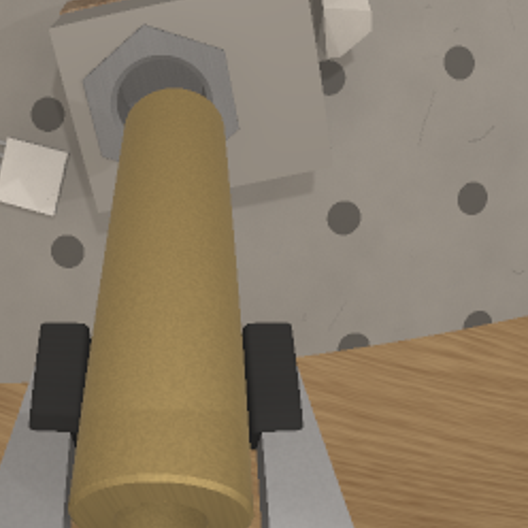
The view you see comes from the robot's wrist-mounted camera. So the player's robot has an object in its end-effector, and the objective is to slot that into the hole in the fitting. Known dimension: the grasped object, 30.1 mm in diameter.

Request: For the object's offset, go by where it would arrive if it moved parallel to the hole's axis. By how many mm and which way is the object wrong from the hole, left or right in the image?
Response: 4 mm right

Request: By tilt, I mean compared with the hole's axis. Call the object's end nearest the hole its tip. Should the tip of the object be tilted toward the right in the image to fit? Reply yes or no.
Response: no

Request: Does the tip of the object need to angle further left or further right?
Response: Further left

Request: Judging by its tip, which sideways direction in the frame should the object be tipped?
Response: Left

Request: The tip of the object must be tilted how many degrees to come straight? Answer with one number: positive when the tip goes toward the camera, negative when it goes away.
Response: -11.4°

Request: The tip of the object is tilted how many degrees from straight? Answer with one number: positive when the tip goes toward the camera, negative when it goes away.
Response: +11.4°

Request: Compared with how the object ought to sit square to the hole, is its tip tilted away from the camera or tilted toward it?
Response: Toward it
